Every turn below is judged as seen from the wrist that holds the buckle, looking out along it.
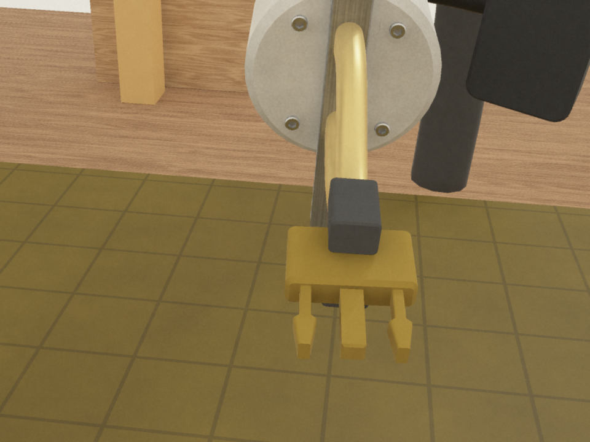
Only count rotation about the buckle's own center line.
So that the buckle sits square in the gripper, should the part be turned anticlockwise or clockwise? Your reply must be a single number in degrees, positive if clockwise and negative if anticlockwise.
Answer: -1.8
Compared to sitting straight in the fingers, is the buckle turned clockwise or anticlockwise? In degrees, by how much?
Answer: clockwise, 1.8°
